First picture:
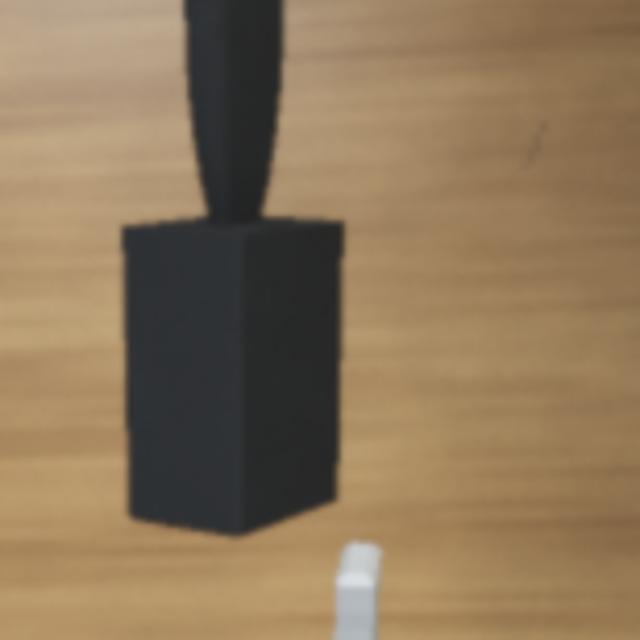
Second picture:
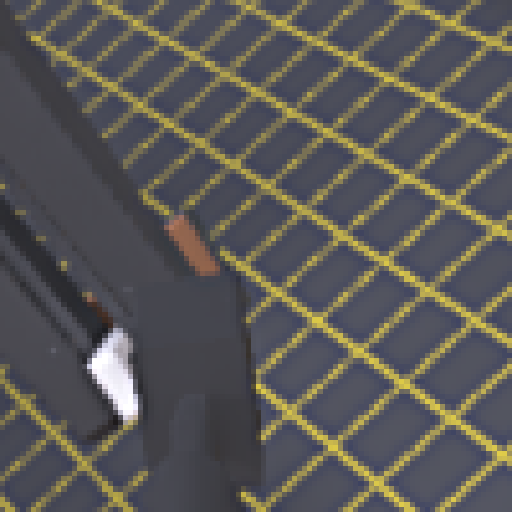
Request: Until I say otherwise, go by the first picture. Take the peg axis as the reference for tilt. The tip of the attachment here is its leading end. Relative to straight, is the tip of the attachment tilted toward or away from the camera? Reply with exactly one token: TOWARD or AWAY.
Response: TOWARD
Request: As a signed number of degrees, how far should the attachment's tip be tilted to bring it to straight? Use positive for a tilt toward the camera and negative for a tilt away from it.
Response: -9°
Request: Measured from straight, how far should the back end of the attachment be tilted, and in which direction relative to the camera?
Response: 9°, toward the camera
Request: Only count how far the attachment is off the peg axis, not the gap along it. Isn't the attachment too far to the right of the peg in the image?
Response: No
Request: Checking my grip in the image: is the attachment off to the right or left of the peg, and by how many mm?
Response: Left, 9 mm
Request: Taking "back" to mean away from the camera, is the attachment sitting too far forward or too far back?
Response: too far back
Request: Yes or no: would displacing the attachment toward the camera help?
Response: Yes
